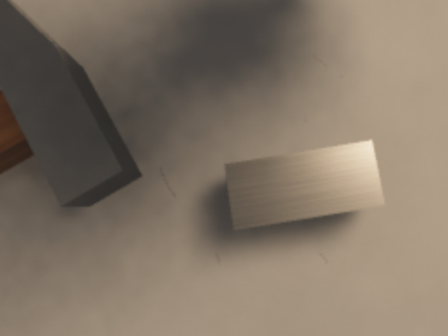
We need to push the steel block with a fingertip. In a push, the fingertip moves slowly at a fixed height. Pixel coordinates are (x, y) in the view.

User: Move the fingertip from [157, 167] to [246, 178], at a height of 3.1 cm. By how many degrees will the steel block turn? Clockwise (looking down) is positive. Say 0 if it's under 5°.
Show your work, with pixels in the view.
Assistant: In the view, it goes mostly right.
The center of mass is at [300, 187].
The push's line passes through the center of mass.
Pushing right, through the center of mass, slides it with almost no turn.
Answer: 0
